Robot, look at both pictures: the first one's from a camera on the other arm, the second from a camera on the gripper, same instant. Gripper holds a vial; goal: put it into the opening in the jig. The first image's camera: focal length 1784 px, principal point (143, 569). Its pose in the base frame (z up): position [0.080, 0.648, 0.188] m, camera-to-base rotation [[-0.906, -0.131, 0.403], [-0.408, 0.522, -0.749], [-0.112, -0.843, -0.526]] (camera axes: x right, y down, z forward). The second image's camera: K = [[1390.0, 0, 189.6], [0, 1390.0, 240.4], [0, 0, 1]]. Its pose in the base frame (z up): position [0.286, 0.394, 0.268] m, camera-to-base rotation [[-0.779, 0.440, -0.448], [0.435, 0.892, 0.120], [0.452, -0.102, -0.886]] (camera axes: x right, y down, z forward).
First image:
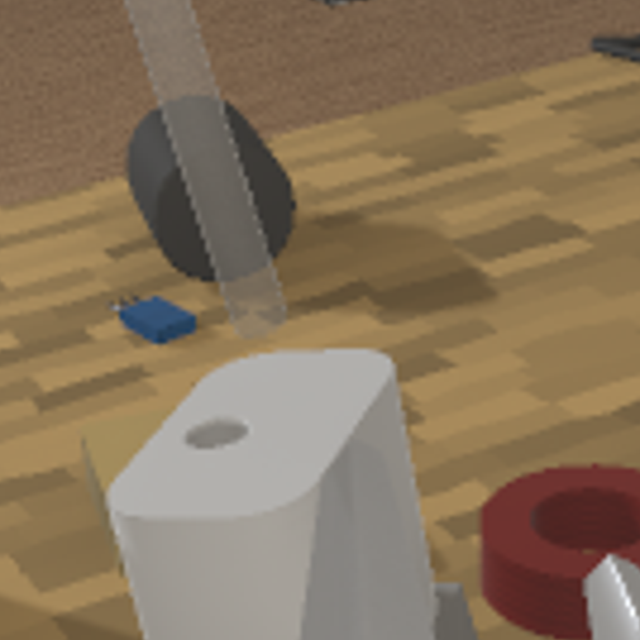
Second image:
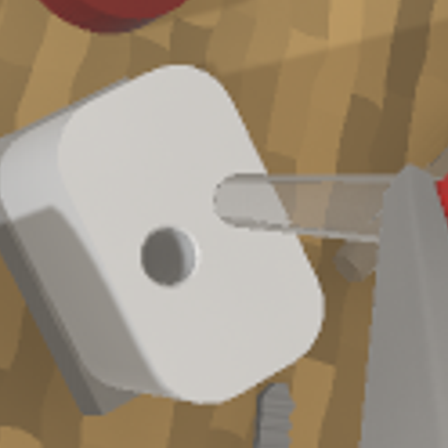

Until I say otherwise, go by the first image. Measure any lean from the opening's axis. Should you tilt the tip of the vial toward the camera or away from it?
toward
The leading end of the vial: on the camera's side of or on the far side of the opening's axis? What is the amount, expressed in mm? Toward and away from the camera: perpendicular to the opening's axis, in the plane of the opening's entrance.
0 mm
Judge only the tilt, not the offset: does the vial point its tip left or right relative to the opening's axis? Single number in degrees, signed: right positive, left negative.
5.3
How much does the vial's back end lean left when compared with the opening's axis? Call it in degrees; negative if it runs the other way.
5.3
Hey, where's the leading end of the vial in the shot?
(262, 325)
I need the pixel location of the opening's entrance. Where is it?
(218, 432)
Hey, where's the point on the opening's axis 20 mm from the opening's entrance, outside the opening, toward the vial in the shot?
(190, 314)
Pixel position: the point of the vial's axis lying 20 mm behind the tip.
(223, 205)
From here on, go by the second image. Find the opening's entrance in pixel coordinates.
(170, 256)
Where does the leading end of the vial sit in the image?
(236, 200)
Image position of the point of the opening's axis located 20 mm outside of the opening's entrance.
(213, 252)
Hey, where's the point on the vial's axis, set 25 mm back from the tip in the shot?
(297, 204)
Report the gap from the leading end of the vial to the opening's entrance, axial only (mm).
16
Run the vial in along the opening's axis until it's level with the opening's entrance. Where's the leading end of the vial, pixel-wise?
(202, 206)
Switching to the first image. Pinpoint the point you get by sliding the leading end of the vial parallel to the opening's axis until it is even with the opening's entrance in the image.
(282, 416)
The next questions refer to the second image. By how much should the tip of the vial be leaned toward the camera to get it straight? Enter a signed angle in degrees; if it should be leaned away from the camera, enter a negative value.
2.5°
